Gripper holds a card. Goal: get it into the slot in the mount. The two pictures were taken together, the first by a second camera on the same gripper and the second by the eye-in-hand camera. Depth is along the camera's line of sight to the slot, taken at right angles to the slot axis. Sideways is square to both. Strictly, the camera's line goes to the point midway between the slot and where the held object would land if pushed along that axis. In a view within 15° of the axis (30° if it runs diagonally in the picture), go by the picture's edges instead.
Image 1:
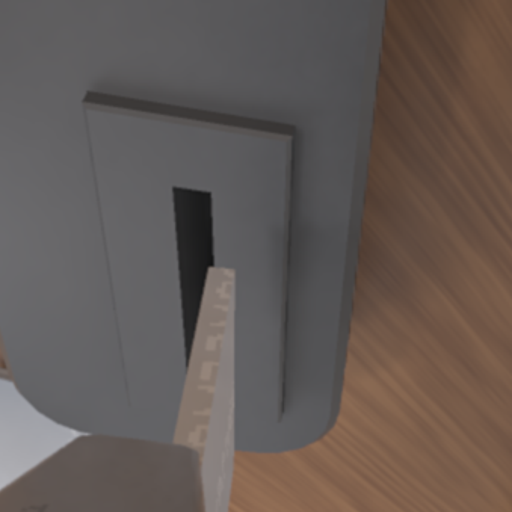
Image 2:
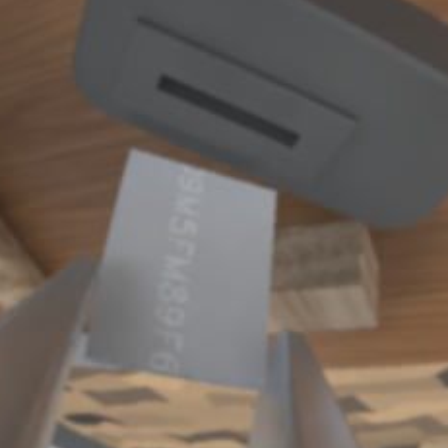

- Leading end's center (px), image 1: [222, 374]
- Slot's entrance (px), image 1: [197, 292]
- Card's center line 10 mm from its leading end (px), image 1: [210, 448]
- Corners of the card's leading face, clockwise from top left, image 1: [209, 265], [234, 268], [233, 464], [212, 463]
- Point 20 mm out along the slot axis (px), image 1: [150, 445]
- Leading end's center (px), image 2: [203, 173]
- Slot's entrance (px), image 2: [228, 111]
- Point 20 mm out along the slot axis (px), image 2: [197, 202]
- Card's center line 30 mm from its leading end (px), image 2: [177, 361]
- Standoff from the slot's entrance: 11 mm
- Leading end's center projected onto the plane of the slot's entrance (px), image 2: [219, 128]
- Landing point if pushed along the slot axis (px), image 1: [242, 299]

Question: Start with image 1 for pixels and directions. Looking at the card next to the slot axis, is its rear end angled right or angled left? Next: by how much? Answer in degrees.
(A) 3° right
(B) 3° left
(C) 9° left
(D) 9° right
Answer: A

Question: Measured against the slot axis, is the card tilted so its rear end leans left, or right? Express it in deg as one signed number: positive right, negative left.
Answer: 3

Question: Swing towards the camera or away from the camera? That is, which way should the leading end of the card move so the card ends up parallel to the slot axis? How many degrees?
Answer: Towards, 8°

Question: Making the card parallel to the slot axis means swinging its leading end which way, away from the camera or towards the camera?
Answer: Towards

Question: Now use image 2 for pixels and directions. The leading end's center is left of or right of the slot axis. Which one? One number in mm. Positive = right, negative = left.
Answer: 0

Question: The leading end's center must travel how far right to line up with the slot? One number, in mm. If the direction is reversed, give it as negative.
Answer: 0
